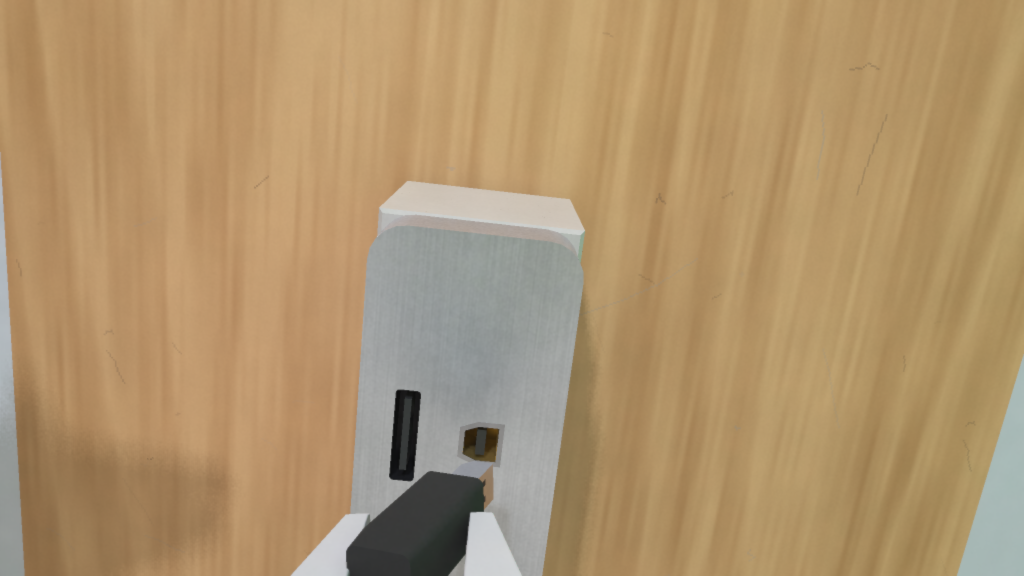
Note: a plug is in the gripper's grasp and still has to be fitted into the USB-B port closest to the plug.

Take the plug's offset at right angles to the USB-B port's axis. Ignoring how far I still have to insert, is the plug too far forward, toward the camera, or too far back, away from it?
It's too far forward.
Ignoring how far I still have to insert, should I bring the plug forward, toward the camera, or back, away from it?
I should bring it back.
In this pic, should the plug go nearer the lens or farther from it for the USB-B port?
Farther
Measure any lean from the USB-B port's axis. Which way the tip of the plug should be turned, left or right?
It should be turned to the left.
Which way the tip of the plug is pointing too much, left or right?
It points too much to the right.
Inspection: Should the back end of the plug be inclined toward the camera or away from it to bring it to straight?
The back end should be inclined 3° away from the camera.
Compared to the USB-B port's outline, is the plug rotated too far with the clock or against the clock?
against
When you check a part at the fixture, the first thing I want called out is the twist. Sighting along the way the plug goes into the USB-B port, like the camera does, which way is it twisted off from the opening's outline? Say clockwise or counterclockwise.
counterclockwise
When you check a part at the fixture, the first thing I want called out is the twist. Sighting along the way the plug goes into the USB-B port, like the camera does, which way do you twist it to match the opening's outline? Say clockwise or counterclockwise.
clockwise
